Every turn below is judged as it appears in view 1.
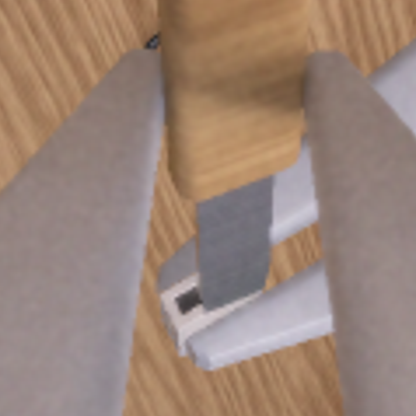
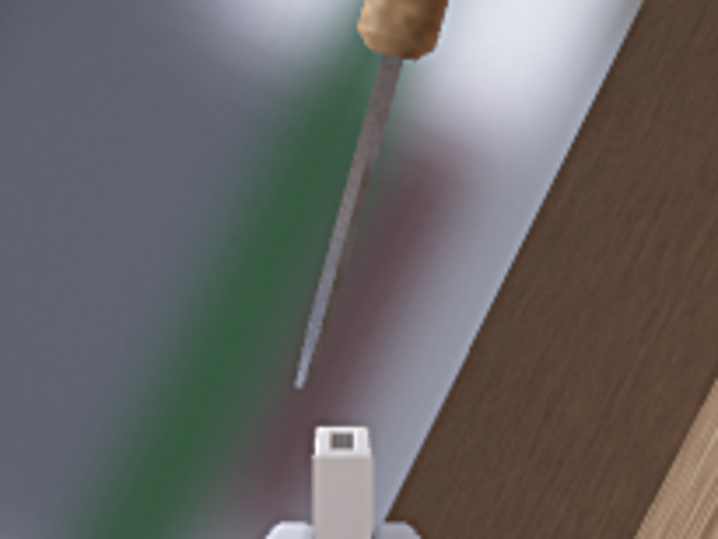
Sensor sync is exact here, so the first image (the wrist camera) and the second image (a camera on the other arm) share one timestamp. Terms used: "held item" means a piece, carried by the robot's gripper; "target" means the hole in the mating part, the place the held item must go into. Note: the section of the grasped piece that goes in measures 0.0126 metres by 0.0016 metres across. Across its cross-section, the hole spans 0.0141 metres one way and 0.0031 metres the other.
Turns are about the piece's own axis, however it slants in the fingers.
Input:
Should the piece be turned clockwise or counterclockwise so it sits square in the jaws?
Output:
Clockwise
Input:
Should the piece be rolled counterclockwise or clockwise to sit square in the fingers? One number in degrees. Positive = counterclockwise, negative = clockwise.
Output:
-23.4
